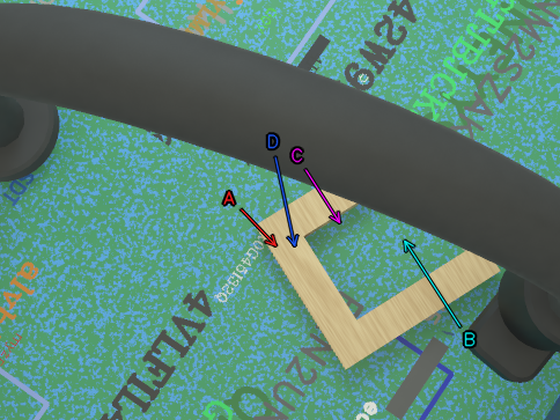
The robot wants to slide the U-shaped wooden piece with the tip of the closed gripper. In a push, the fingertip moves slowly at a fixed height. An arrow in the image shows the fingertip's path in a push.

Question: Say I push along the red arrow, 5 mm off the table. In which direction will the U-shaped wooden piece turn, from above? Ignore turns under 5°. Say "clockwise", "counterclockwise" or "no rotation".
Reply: counterclockwise
